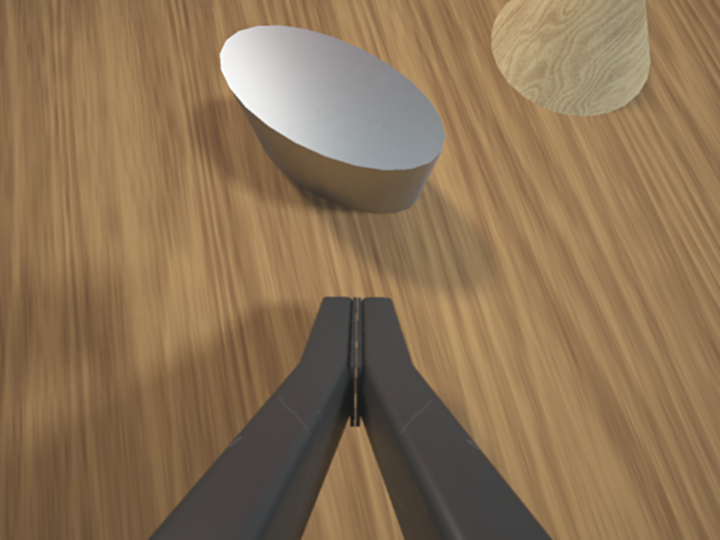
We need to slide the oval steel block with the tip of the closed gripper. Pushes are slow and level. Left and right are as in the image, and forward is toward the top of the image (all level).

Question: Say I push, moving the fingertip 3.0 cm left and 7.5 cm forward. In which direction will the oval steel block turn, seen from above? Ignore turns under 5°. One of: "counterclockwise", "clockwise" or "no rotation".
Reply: clockwise
